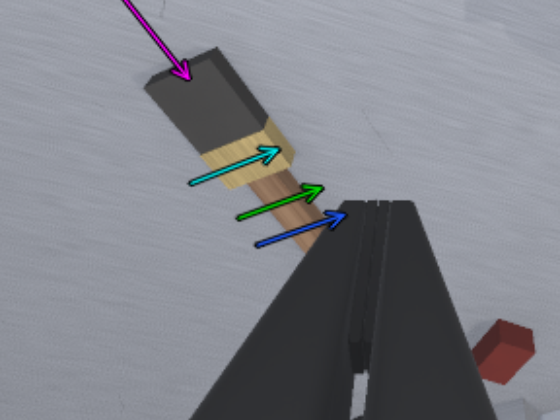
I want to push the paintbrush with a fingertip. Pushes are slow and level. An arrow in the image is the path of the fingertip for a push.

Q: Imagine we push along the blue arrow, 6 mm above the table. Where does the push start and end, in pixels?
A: From (257, 245) to (343, 215)

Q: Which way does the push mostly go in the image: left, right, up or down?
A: right

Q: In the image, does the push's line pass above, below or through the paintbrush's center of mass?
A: Below it

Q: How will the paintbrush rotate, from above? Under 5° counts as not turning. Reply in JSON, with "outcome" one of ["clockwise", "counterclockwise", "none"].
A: {"outcome": "counterclockwise"}
